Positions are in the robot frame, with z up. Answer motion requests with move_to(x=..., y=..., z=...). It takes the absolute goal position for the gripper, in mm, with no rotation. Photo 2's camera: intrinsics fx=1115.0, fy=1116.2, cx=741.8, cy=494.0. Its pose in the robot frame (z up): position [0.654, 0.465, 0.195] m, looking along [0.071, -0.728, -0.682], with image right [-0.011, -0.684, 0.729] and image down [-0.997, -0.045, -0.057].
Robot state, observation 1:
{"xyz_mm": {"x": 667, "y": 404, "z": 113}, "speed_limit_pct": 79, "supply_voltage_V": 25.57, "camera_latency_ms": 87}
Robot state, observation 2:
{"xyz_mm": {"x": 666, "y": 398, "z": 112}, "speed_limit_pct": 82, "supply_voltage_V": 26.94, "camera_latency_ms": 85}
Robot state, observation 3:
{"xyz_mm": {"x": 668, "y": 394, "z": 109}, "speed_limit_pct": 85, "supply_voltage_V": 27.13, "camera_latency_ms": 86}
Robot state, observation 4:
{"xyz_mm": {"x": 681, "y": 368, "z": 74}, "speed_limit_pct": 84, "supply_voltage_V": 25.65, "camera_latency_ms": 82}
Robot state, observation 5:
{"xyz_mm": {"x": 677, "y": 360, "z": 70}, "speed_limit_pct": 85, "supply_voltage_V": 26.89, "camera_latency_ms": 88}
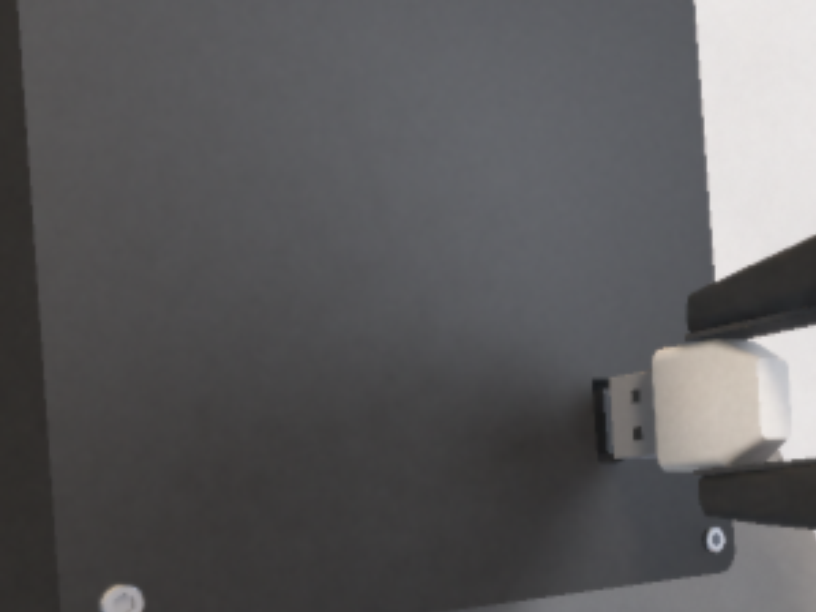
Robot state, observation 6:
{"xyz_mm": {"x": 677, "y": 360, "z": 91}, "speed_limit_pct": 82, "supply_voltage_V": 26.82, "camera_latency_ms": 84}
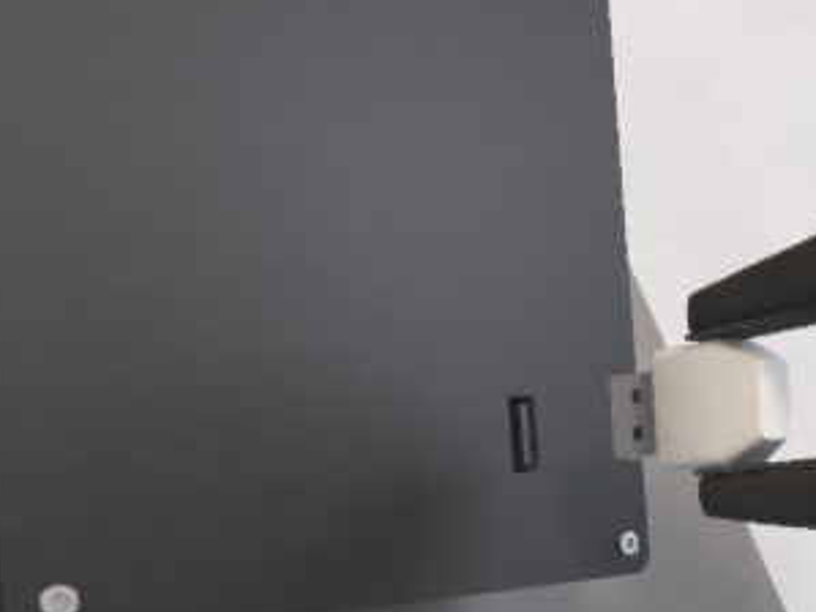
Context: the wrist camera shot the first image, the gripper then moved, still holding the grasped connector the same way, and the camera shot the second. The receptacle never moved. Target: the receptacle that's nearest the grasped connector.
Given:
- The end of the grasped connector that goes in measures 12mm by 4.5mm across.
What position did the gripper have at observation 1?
{"x": 667, "y": 404, "z": 113}
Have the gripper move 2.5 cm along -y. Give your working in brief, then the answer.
Now at {"x": 677, "y": 360, "z": 91}
Move by {"x": 0, "y": -25, "z": 0}
x: 677 + 0 = 677
y: 360 - 25 = 335
z: 91 + 0 = 91
Answer: move_to(x=677, y=335, z=91)
